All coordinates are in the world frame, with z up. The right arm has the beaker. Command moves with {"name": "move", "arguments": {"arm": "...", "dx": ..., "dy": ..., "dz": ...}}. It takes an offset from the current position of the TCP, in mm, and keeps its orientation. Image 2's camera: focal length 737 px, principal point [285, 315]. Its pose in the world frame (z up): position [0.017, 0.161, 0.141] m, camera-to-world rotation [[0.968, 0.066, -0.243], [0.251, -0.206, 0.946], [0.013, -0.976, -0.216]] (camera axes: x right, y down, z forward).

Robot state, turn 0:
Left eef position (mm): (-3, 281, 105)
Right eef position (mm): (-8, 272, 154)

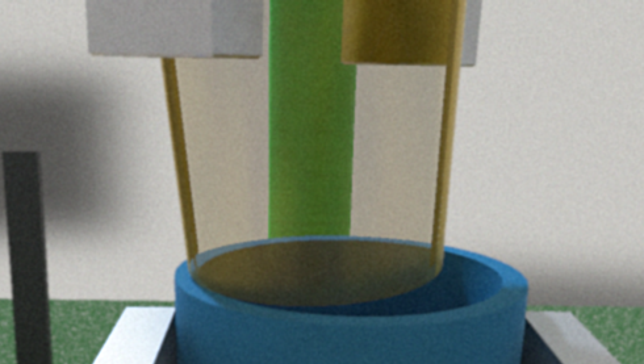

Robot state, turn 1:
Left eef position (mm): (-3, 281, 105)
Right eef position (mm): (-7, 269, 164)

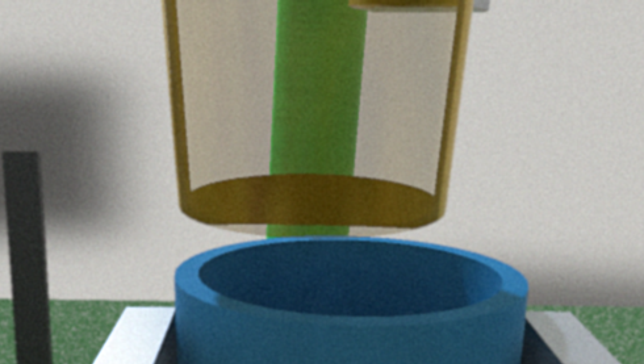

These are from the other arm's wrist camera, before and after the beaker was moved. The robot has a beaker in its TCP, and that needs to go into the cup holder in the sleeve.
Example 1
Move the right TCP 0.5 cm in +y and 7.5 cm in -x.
{"name": "move", "arguments": {"arm": "right", "dx": -75, "dy": 5, "dz": 0}}
